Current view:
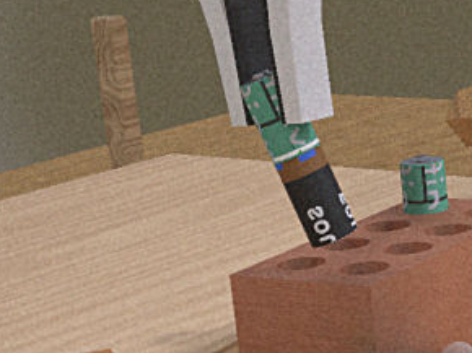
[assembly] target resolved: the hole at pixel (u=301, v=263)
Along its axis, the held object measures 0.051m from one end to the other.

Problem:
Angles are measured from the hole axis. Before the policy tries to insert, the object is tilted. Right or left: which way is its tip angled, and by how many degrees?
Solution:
Right, 18 degrees
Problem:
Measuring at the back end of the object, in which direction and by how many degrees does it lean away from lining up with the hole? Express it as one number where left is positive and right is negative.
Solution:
+18°
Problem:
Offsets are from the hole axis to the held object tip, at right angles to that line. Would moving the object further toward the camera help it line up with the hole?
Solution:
No
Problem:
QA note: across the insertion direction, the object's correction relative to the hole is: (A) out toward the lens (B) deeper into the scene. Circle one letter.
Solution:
B
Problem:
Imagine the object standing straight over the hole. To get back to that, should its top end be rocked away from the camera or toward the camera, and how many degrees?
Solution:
Toward the camera, 4 degrees.
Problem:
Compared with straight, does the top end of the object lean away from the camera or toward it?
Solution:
away
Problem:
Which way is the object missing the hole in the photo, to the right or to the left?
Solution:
It's missing it to the right.
